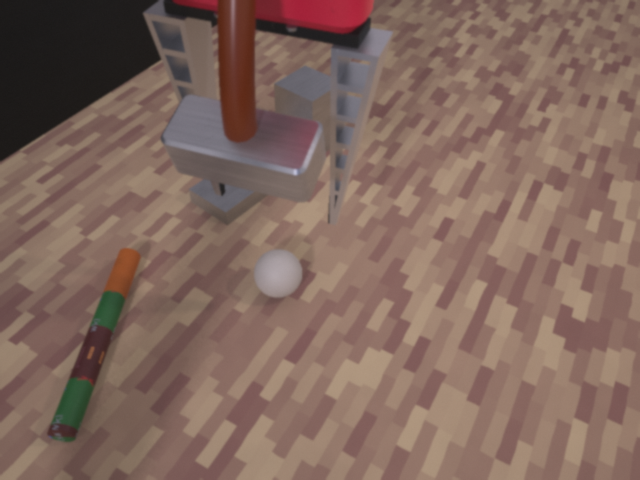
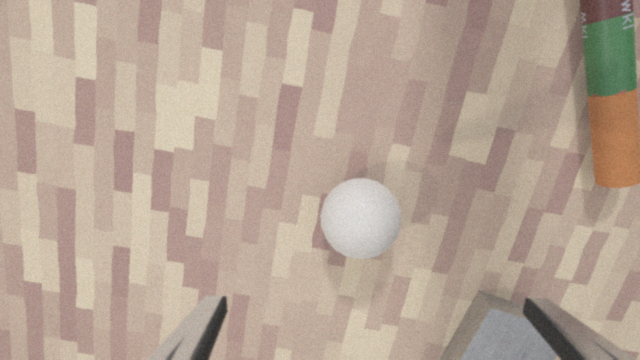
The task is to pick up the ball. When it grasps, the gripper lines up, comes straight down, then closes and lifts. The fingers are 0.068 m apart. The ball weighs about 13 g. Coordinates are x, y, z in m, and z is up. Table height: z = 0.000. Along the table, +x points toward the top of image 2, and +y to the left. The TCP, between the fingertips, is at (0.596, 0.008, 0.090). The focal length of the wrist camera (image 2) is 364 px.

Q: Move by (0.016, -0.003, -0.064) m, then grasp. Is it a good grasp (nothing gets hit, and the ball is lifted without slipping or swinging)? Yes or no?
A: No

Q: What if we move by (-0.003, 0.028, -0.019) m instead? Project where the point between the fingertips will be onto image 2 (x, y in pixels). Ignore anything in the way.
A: (266, 271)

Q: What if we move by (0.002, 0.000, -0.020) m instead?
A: (365, 253)

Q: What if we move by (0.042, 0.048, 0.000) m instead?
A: (139, 120)

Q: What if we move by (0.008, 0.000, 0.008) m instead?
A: (382, 293)

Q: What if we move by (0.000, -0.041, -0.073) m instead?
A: (447, 198)

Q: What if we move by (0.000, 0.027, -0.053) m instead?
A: (280, 215)

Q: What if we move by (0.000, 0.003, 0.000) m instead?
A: (361, 304)
